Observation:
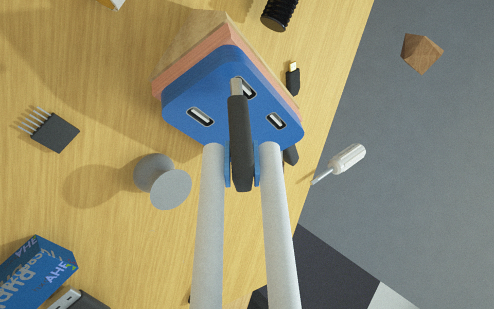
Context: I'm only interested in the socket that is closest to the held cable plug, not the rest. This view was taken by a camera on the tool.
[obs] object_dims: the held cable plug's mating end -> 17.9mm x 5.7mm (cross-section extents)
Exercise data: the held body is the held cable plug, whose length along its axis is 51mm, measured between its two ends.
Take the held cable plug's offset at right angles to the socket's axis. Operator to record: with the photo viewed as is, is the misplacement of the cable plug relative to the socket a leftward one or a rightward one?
Leftward
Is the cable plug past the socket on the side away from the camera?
No
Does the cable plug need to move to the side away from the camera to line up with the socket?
Yes
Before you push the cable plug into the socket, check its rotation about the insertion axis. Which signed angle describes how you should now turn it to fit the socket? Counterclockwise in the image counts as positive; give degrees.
+34.2°
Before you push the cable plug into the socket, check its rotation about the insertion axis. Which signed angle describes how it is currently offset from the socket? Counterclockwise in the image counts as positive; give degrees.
-34.2°
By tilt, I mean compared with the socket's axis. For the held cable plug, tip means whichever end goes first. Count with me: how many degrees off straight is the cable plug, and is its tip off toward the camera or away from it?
4.0 degrees, toward the camera.
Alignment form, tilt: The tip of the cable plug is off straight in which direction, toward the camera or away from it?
The tip is off straight by 4.0° toward the camera.
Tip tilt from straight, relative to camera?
4.0° toward the camera.
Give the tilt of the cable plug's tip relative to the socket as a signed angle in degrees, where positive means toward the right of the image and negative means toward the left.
+7.7°
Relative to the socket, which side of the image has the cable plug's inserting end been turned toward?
Right
